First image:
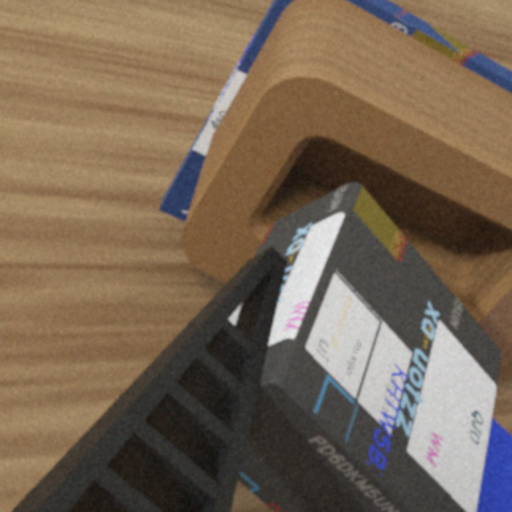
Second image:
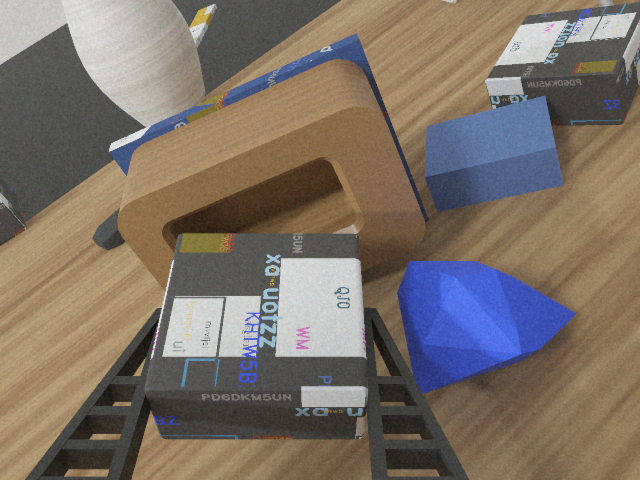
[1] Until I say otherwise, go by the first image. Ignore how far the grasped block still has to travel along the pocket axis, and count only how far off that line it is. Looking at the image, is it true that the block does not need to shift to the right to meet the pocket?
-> No
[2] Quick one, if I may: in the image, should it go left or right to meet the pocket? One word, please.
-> right
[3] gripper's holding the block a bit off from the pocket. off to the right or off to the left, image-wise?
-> to the left
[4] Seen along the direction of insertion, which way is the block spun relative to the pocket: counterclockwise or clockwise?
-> It's spun clockwise.
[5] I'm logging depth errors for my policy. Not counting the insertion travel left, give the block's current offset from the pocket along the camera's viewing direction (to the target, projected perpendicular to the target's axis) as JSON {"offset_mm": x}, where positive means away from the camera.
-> {"offset_mm": 1.6}
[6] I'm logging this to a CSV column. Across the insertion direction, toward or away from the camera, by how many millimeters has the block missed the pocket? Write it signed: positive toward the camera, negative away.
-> -1.6
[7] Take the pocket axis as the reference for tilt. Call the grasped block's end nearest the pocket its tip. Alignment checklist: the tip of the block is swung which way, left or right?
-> right
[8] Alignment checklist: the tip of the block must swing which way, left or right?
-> left
